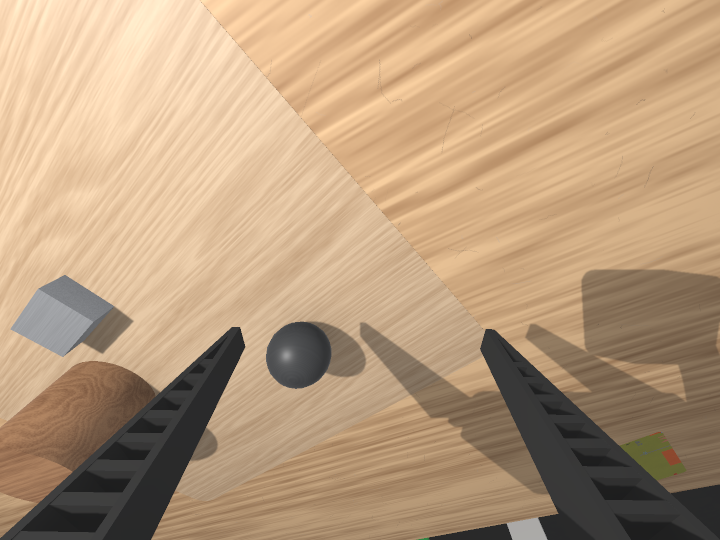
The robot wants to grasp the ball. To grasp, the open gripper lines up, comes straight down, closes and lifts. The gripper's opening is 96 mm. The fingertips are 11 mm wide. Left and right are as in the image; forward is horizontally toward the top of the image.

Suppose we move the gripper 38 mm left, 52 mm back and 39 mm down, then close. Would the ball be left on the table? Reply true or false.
false
